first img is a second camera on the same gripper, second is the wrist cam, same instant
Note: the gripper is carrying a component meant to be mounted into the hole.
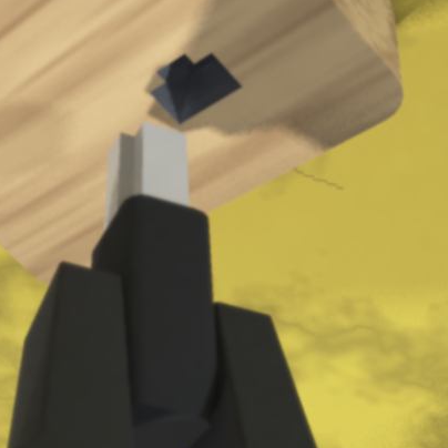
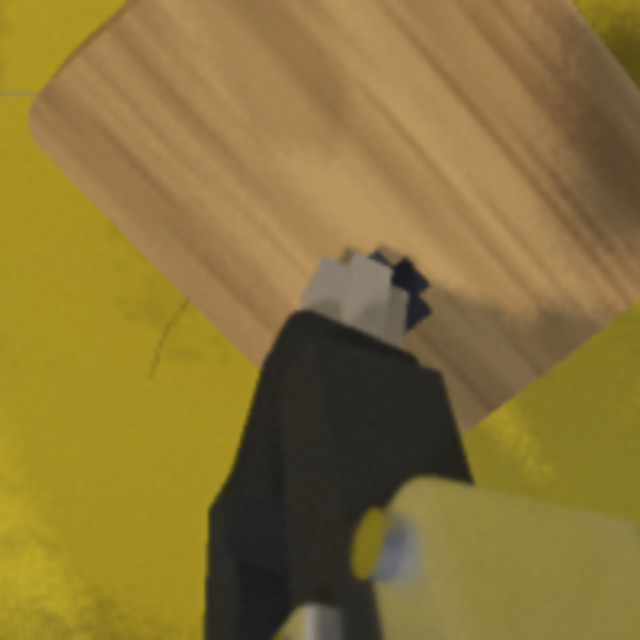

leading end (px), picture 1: (149, 152)
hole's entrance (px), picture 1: (195, 89)
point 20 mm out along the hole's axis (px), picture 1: (176, 171)
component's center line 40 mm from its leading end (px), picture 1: (147, 411)
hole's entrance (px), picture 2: (385, 297)
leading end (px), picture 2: (354, 292)
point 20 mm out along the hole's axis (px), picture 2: (402, 368)
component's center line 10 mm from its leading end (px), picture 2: (345, 340)
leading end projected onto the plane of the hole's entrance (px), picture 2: (348, 261)
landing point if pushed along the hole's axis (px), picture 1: (160, 113)
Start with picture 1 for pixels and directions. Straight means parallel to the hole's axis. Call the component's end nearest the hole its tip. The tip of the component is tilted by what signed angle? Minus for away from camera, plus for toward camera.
+8°
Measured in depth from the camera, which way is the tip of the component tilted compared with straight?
Toward the camera
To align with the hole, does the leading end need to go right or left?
right
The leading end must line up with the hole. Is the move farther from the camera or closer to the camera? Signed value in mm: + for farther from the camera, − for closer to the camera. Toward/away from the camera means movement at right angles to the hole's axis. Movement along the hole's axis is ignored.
-5.9
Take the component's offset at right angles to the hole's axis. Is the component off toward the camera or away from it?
away
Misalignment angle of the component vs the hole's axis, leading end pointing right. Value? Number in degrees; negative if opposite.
-11
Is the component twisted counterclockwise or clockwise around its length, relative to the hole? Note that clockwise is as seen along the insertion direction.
counterclockwise
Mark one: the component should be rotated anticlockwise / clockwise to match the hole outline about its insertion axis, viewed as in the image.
clockwise
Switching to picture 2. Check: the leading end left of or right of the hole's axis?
left
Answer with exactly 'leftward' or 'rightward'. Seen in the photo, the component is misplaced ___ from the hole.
leftward
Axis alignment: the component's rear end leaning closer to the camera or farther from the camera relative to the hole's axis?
farther
